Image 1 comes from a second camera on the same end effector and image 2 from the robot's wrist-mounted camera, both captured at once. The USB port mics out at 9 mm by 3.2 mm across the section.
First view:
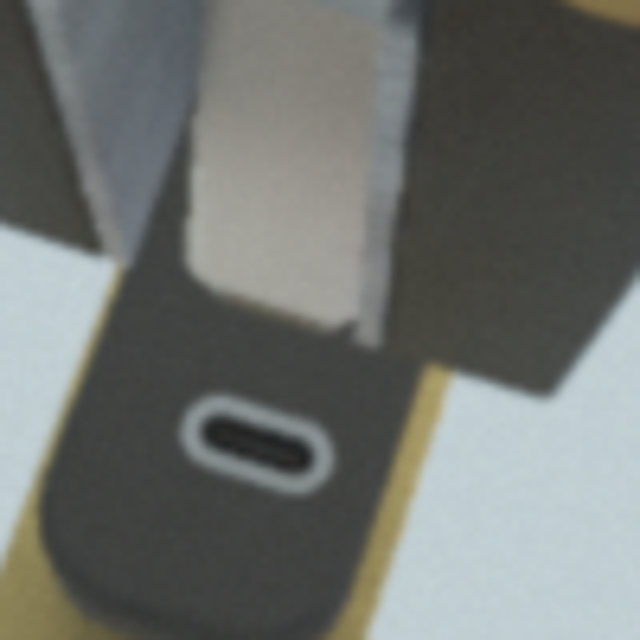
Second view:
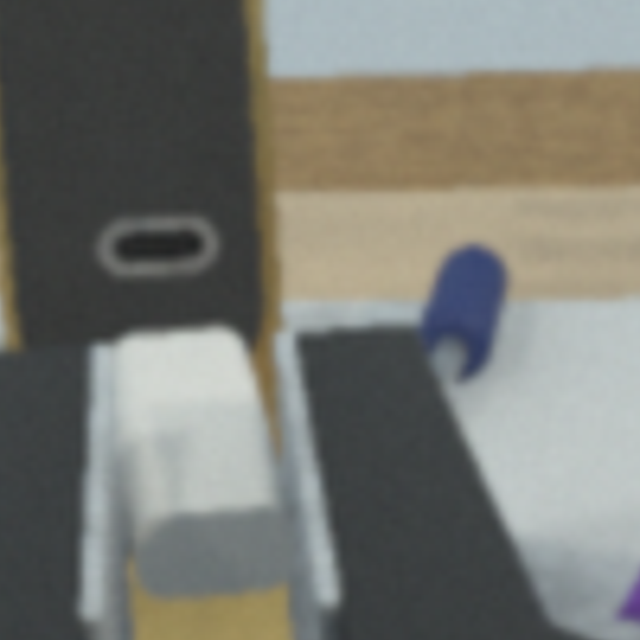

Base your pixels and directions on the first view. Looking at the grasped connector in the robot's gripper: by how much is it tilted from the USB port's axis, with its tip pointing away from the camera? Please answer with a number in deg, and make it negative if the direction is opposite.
1.0
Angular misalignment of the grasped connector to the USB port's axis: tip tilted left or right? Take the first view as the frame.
Left
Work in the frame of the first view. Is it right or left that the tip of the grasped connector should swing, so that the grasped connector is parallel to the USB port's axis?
Right
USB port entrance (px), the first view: [257, 444]
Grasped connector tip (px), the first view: [276, 299]
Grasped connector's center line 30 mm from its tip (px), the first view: [314, 87]
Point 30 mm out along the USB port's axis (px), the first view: [259, 303]
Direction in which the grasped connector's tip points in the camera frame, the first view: [-0.09, 0.45, 0.89]
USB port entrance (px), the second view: [158, 246]
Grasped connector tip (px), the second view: [172, 342]
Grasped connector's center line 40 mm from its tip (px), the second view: [209, 530]
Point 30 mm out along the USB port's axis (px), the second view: [159, 340]
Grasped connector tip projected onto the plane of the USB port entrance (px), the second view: [168, 244]
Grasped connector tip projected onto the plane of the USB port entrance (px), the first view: [271, 447]
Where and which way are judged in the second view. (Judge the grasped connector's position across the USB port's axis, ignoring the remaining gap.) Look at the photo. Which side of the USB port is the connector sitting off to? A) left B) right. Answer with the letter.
B
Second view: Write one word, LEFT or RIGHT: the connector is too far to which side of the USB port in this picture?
RIGHT
